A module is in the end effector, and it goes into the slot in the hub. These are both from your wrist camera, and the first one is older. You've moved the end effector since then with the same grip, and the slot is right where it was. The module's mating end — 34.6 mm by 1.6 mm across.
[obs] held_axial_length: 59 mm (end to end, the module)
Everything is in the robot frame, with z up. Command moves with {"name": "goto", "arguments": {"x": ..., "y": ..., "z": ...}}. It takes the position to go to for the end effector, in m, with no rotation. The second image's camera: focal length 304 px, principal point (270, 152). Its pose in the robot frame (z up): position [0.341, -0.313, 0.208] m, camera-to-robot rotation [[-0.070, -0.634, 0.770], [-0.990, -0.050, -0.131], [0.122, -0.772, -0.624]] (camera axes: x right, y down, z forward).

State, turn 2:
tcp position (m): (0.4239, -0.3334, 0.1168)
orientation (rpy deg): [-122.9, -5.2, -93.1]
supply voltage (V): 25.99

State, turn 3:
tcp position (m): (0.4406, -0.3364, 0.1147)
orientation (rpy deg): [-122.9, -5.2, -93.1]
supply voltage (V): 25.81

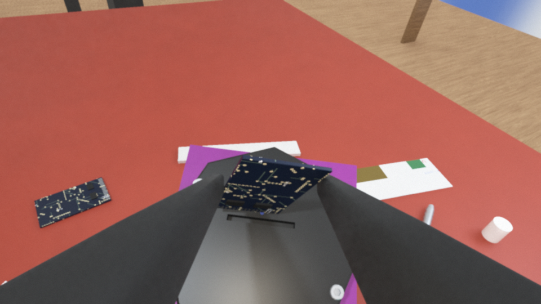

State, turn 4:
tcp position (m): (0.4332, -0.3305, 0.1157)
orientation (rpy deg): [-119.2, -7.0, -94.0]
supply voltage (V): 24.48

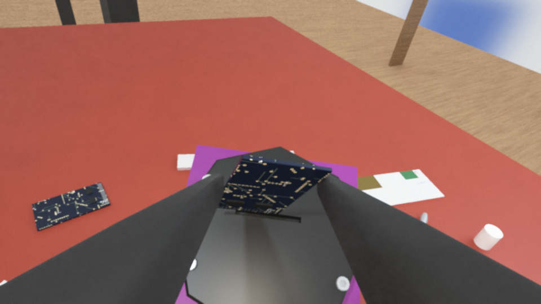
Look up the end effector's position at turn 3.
(0.4406, -0.3364, 0.1147)

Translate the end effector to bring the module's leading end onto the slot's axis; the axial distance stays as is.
{"name": "goto", "arguments": {"x": 0.4322, "y": -0.3424, "z": 0.1160}}

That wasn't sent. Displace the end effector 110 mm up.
{"name": "goto", "arguments": {"x": 0.4332, "y": -0.3305, "z": 0.2257}}

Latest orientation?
[-119.2, -7.0, -94.0]
